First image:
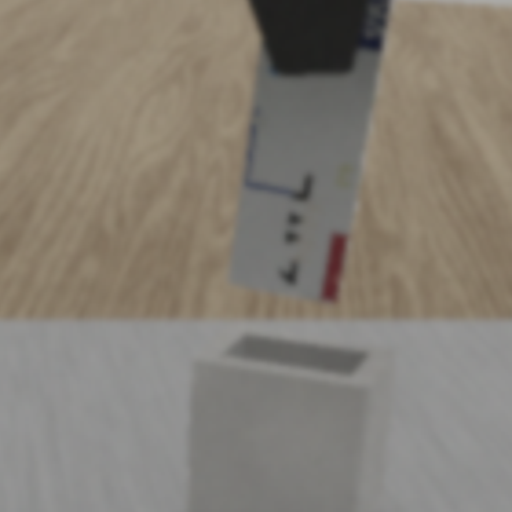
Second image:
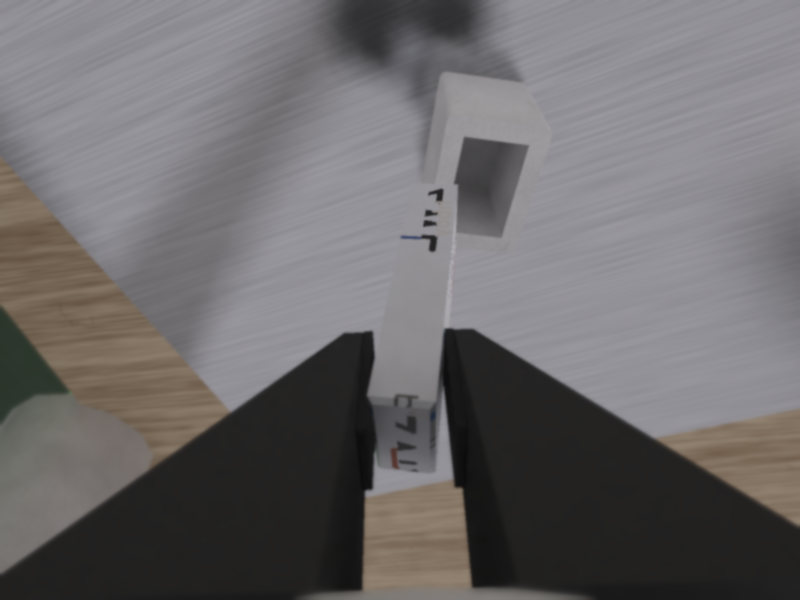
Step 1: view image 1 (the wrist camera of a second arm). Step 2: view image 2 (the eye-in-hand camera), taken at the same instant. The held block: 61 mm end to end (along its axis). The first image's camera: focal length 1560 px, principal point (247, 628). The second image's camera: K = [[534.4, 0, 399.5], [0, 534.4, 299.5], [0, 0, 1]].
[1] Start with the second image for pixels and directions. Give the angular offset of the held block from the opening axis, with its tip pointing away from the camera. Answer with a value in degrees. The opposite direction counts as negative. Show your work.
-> Tip at (434, 220)
50 mm back along its center line: (411, 387)
If it were straight, that would be at (447, 370)
The difference has a component of 14.6 px farther from the camera
At about 3.93 px/mm, that's 14.6 / 3.93 = 3.7 mm
Its rear end leans asin(3.7 / 50) = 4° that way, so its tip points closer to the camera
Answer: -4

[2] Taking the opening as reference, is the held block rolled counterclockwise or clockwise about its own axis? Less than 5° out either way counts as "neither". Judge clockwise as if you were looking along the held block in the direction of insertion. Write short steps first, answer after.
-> Across its tip, its midline runs from (416, 219) to (452, 221)
Matched to the opening, that would run from (417, 217) to (452, 223)
So it's rolled about 10° counterclockwise
Answer: Counterclockwise

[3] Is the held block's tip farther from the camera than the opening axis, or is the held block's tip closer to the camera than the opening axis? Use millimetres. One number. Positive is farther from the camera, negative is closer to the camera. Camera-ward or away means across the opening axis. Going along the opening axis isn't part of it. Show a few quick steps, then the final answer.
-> The second image: tip at (434, 220), opening at (483, 190)
The first image: tip at (285, 286), opening at (296, 354)
Let g be the gap along the axis, d the offset away from the second image's camera, and s the offset to the right in the second image
s ≈ -13.6 mm
In the second image it looks 3.8 mm out along the axis: 0.48 g + 0.87 d + 0.08 s = 3.8
In the first image it looks 13.1 mm out along the axis: 0.95 g + 0.03 d + 0.31 s = 13.1
Solving: g = 18.4 mm, d = -4.5 mm
Answer: -4.5

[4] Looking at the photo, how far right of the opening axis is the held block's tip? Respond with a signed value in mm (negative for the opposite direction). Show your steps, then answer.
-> Tip at (434, 220), opening at (483, 190)
Gap along the axis ≈ 18.3 mm
Pushed straight in, it lands at (431, 185)
Its miss has a component of 50.5 px left
Scale that way ≈ 3.71 px/mm
Offset = 50.5 / 3.71 = 13.6 mm
Answer: -13.6

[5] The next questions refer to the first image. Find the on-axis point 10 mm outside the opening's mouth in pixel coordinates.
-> (299, 308)

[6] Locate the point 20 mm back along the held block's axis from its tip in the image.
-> (300, 189)

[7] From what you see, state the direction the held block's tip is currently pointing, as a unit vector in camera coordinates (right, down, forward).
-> [-0.13, 0.80, 0.59]

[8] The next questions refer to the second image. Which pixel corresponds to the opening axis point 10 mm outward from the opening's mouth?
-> (488, 208)

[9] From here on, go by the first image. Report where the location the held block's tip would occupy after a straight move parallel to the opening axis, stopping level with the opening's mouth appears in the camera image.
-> (279, 374)
